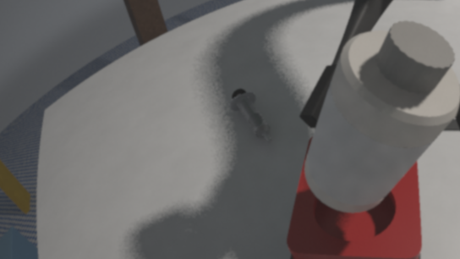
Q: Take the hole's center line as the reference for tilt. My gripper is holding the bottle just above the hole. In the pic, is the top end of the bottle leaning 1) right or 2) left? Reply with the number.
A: 1

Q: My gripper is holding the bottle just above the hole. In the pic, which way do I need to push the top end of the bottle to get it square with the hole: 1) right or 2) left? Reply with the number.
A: 2

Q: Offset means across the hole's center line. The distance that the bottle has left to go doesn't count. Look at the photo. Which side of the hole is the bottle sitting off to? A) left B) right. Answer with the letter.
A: A

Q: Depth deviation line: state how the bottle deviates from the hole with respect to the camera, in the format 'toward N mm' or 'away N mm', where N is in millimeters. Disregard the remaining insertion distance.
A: away 4.6 mm

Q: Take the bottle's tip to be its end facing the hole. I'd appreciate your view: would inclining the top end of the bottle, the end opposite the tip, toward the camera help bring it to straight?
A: No

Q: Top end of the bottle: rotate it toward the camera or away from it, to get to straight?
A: Away
